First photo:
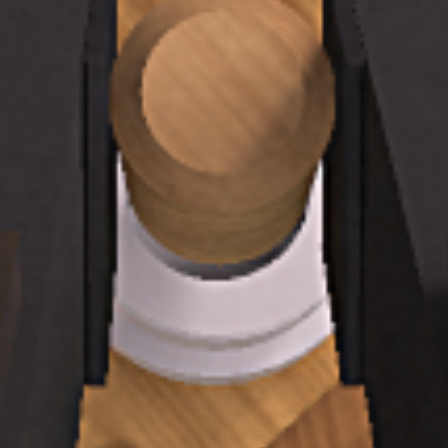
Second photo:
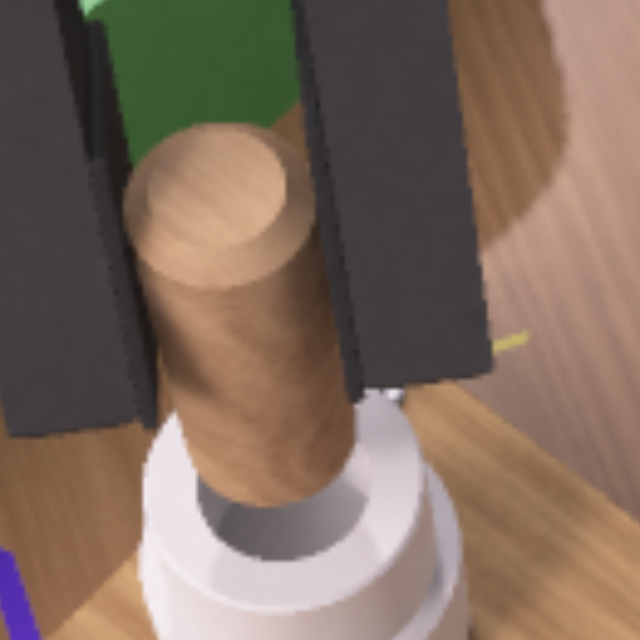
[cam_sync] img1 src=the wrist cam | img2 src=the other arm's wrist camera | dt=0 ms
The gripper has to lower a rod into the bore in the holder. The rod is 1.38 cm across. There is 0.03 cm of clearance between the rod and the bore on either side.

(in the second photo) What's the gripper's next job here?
It's lined up and straight, so push it straight in.
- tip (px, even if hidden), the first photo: (218, 172)
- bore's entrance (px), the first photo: (217, 184)
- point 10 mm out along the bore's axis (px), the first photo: (218, 167)
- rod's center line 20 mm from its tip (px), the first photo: (220, 133)
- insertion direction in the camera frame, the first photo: [0.00, 0.30, 0.95]
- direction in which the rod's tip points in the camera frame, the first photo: [0.00, 0.30, 0.95]
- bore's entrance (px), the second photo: (283, 482)
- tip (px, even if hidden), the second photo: (274, 441)
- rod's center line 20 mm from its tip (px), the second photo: (245, 314)
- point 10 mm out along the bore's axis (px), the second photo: (270, 424)
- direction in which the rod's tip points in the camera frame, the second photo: [0.02, 0.40, 0.92]
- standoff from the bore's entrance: 7.1 mm
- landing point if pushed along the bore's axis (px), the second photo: (283, 482)
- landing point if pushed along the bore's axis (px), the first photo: (217, 184)

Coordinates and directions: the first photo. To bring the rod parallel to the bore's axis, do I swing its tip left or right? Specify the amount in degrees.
0.1° left
